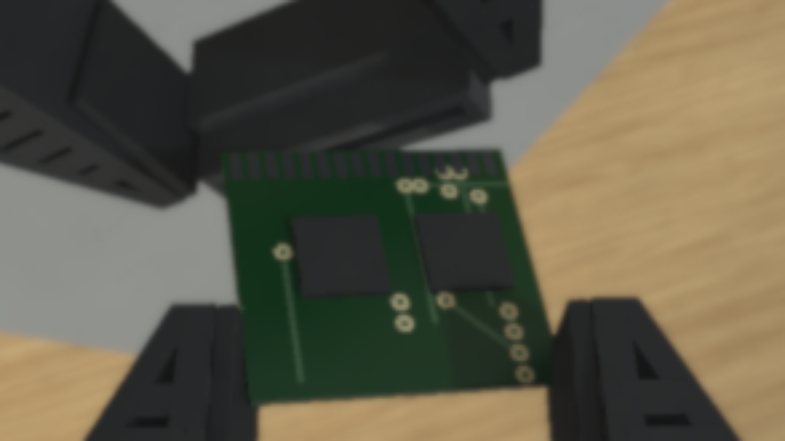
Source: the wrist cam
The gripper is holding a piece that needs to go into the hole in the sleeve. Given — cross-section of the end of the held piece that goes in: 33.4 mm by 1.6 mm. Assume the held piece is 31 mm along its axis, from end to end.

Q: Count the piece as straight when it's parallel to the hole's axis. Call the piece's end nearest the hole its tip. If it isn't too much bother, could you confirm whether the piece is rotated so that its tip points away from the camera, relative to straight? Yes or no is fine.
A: Yes
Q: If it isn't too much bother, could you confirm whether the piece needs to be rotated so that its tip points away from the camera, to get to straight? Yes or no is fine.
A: No
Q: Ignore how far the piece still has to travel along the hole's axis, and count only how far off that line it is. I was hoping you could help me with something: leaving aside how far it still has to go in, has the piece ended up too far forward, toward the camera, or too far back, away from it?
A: forward
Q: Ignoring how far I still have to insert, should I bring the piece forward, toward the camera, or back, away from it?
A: I should bring it back.
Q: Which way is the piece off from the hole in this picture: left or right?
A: right
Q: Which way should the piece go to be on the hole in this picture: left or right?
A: left
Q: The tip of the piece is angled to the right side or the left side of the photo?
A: It is angled to the left side.
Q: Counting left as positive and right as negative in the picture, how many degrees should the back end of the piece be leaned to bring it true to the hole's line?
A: 9°
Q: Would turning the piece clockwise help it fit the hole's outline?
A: No.
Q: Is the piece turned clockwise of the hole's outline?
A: Yes.
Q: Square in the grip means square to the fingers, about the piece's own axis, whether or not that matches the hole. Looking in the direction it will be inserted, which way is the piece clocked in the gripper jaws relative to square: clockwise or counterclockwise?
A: Clockwise
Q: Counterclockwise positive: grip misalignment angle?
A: -14°
